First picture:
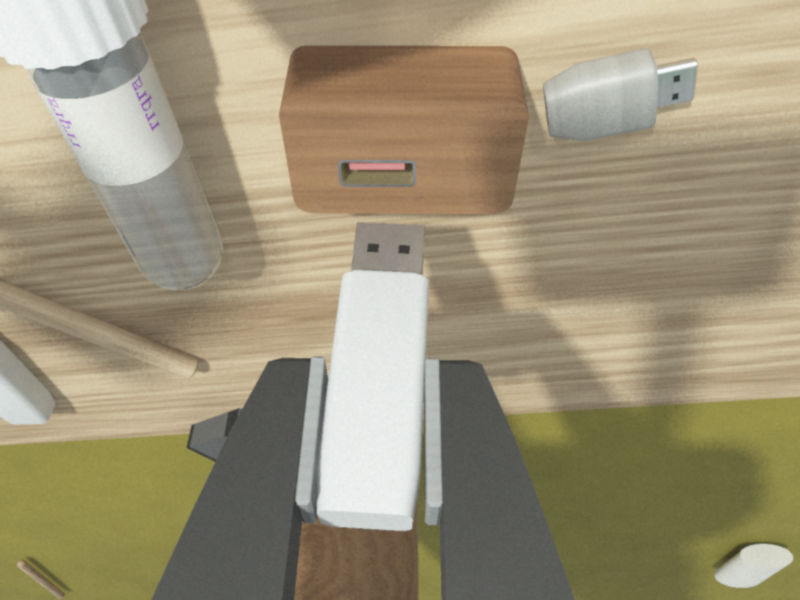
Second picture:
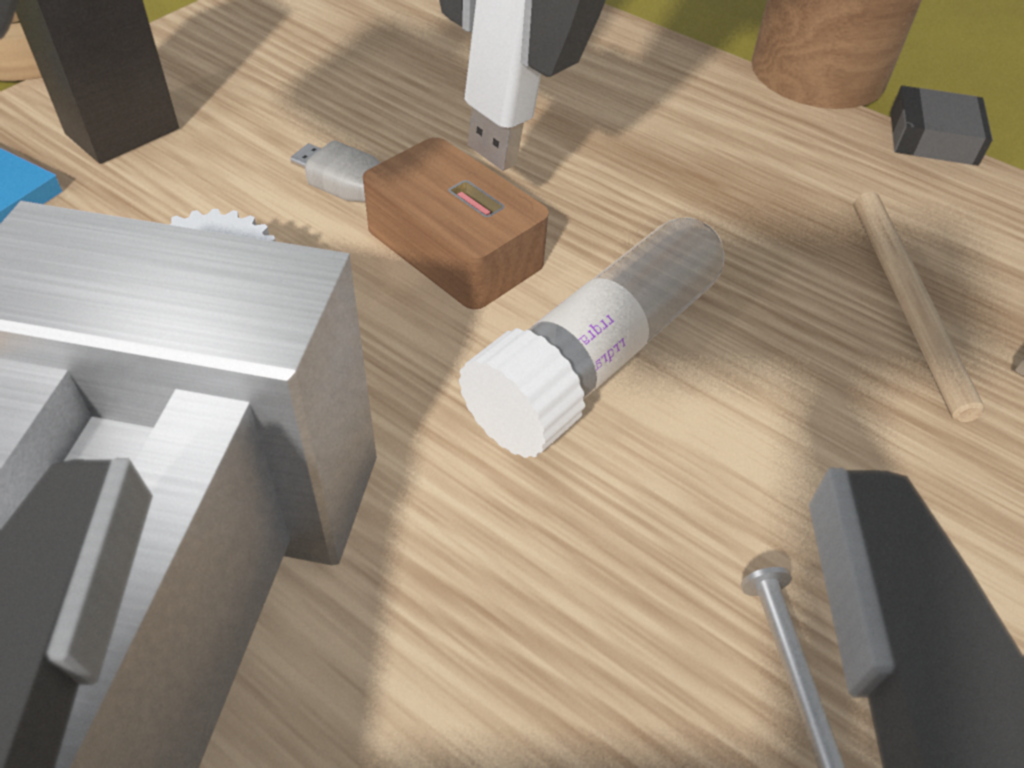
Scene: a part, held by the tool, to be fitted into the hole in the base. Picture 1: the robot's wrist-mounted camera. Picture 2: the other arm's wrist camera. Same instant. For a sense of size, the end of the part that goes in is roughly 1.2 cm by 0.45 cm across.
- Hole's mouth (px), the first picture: (377, 173)
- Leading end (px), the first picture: (391, 230)
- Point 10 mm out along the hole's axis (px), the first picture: (375, 214)
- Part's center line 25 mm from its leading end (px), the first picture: (380, 355)
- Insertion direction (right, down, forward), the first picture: [0.00, -0.79, 0.61]
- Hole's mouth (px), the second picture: (476, 198)
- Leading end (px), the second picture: (491, 155)
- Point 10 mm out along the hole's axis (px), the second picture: (476, 162)
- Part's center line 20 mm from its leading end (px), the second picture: (503, 75)
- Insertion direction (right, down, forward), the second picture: [-0.04, 0.64, 0.77]
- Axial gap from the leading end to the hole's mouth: 7.1 mm
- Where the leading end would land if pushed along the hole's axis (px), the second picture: (490, 180)
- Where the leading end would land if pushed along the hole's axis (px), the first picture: (391, 202)
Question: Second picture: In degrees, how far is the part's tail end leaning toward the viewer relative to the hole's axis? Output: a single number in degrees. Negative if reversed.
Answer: -1.3
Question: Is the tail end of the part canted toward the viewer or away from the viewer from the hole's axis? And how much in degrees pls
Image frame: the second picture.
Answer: Away, 1.3°
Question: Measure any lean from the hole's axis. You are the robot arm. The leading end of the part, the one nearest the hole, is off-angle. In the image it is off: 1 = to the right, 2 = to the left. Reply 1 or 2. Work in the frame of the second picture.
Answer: 2
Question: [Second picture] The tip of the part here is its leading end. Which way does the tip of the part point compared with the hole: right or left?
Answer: Left
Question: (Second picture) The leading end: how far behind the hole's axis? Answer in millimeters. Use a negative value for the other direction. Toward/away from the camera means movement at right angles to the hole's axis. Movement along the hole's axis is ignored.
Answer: +6.6
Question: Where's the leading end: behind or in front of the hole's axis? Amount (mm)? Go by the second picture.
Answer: Behind, 6.6 mm
